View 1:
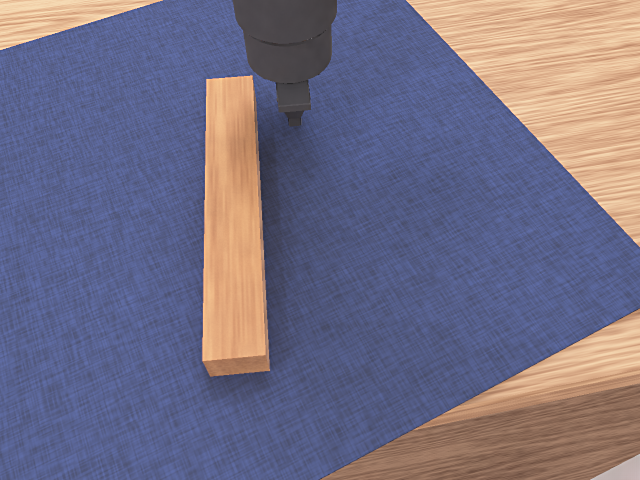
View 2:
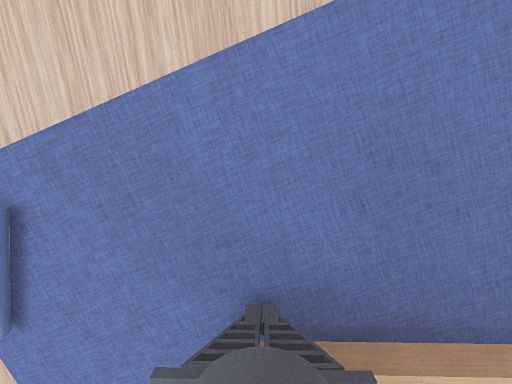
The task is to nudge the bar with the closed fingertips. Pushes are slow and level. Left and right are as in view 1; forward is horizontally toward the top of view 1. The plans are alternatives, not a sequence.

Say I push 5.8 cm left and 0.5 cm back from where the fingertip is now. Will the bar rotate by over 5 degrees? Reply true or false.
true

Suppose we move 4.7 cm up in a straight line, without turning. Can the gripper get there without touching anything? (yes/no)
yes

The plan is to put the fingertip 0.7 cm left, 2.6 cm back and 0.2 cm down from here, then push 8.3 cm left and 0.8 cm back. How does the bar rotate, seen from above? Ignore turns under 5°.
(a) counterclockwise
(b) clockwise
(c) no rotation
a

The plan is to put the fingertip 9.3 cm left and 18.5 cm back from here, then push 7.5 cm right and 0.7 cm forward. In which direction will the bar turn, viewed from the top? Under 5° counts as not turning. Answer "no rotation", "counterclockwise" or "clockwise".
counterclockwise

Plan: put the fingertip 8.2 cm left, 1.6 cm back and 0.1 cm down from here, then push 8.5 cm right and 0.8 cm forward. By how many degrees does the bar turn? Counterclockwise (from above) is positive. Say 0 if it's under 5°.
-31

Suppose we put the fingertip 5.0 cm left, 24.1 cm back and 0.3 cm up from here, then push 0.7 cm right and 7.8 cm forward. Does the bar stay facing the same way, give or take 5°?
Yes.

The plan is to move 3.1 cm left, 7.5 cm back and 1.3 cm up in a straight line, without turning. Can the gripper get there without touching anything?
No

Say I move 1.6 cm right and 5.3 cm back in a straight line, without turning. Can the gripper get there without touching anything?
Yes.

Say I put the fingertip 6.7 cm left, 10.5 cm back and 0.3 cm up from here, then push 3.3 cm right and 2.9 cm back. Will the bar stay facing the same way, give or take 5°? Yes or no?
No

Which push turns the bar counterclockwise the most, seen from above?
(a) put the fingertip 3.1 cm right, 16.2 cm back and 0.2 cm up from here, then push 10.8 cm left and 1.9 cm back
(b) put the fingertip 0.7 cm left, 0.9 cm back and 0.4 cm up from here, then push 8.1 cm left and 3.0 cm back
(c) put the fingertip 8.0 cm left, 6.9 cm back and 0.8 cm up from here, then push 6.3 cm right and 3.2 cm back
(b)

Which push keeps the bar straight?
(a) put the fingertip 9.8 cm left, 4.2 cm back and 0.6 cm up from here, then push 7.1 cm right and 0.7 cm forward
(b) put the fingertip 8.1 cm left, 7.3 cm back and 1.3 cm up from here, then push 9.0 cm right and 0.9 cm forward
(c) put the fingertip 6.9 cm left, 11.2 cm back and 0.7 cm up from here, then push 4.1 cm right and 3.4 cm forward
(c)
